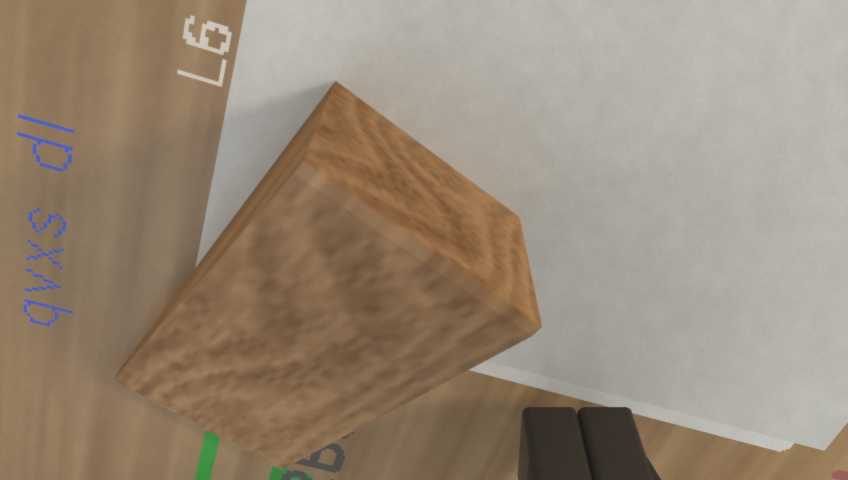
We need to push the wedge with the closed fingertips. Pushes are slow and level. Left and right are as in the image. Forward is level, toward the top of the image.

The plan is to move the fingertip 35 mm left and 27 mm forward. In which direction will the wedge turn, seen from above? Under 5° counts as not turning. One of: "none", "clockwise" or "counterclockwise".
none
